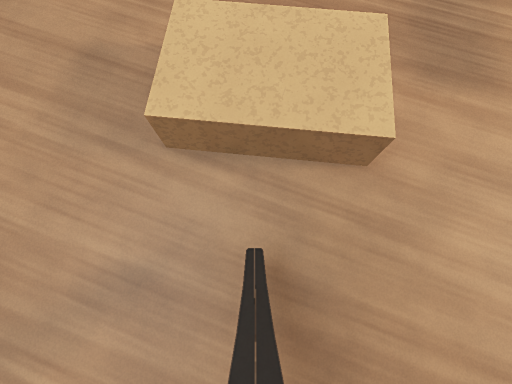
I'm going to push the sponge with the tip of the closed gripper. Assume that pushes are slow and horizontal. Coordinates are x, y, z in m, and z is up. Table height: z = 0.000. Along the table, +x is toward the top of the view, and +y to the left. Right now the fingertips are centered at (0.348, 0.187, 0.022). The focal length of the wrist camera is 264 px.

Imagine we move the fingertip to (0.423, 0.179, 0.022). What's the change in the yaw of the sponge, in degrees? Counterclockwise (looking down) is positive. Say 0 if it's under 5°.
0
